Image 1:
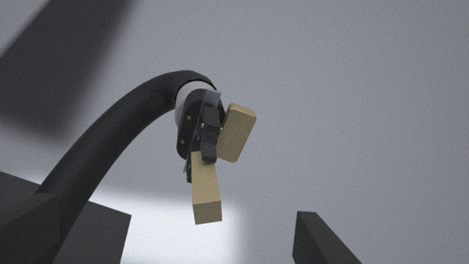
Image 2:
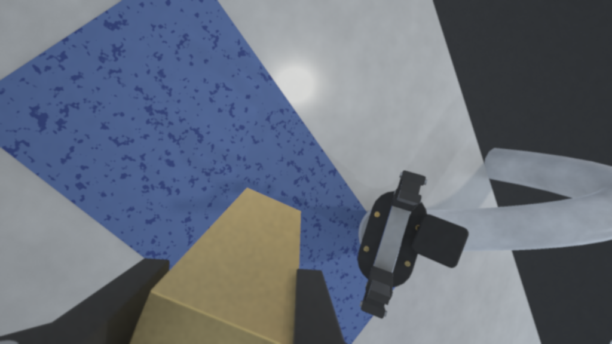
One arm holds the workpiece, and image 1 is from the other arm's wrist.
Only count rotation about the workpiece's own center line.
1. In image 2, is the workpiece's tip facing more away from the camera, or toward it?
Away
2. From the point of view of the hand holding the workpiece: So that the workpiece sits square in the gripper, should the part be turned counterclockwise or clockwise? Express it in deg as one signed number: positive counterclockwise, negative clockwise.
20
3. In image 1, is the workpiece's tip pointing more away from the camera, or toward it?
Toward
